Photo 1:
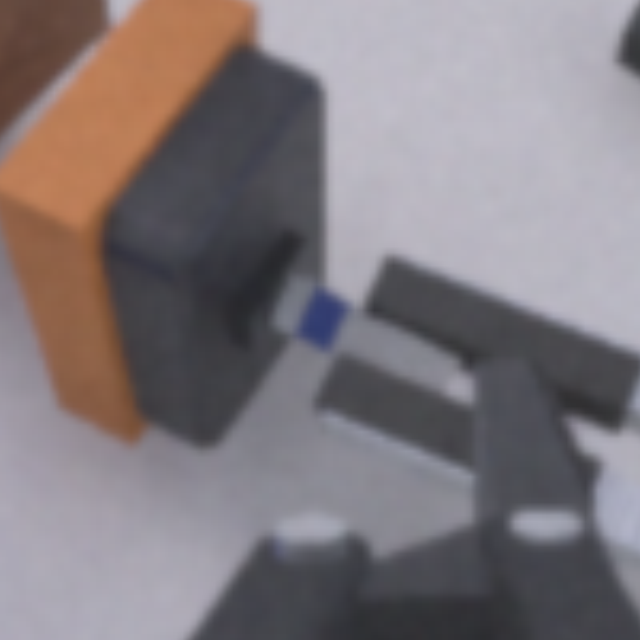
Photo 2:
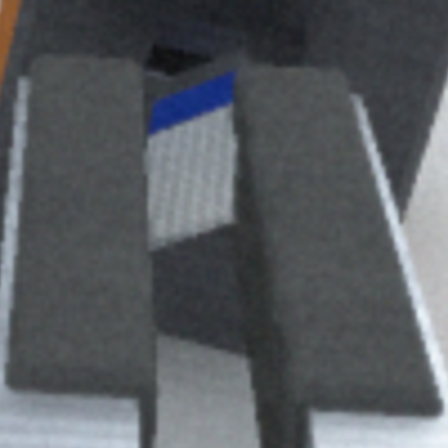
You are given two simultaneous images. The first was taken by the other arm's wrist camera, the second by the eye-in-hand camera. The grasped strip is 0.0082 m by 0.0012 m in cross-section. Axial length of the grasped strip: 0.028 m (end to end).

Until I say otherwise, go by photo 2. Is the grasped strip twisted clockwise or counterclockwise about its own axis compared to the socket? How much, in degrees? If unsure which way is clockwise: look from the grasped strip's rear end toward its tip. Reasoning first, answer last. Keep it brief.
Across its tip, its midline runs from (161, 87) to (246, 54)
Matched to the socket, that would run from (157, 58) to (250, 84)
So it's rolled about 39° counterclockwise
Answer: counterclockwise, 39°
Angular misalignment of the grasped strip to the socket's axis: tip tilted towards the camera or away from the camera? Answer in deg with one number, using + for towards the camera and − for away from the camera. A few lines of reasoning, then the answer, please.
If it were straight, the grasped strip would be seen about 26° from end-on
It's seen about 25° from end-on
Its rear end leans 26 - 25 = 1° towards the camera, so its tip points away from the camera
Answer: -1
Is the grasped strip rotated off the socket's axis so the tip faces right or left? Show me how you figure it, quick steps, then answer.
Tip at (203, 71)
20 mm back along its center line: (188, 181)
If it were straight, that would be at (199, 188)
The difference has a component of 11.1 px left
At about 13.27 px/mm, that's 11.1 / 13.27 = 0.8 mm
Its rear end leans asin(0.8 / 20) = 2° that way, so its tip points right
Answer: right
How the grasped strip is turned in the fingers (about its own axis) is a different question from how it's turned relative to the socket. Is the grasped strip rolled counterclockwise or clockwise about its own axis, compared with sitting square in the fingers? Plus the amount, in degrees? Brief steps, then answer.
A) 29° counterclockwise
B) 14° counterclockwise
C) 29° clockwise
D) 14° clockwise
Across its tip, its midline runs from (161, 87) to (246, 54)
Square in the fingers, that would run from (156, 66) to (251, 76)
So it's rolled about 29° counterclockwise
Answer: A
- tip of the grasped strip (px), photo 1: (283, 297)
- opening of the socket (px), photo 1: (281, 297)
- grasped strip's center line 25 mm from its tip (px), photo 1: (430, 377)
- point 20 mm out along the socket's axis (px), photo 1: (401, 357)
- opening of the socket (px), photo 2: (202, 72)
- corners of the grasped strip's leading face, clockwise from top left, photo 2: (158, 82), (243, 48), (249, 60), (164, 93)
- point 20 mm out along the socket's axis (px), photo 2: (197, 189)
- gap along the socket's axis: 0.3 mm
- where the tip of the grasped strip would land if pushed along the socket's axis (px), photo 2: (203, 69)
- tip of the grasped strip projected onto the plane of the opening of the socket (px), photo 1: (281, 296)
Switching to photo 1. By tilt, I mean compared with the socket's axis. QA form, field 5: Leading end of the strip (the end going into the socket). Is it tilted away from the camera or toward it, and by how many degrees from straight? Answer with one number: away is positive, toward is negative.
2°
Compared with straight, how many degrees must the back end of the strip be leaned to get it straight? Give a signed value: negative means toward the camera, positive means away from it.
+2°
